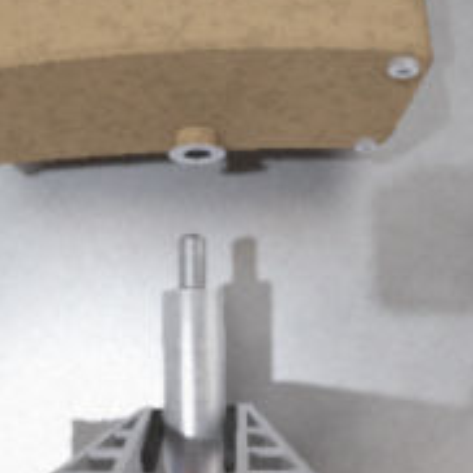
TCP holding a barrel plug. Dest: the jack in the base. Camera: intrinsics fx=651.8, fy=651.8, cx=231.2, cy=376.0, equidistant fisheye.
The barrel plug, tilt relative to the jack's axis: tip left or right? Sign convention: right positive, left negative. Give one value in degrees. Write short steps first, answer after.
Tip at x=191, y=236
30 mm back along its center line: x=193, y=392
If it were straight, that would be at x=193, y=392
The difference has a component of 0.0 px right
At about 5.3 px/mm, that's 0.0 / 5.3 = 0.0 mm
Its rear end leans asin(0.0 / 30) = 0° that way
So: 0
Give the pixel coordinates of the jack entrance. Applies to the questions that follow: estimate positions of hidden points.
x=197, y=154
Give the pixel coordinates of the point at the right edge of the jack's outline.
x=211, y=154
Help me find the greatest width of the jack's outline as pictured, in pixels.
29 px
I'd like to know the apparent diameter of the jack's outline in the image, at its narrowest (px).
10 px
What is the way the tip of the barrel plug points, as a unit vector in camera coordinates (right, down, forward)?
[-0.02, -1.00, 0.02]
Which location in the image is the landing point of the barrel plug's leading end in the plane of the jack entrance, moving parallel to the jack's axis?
x=191, y=150
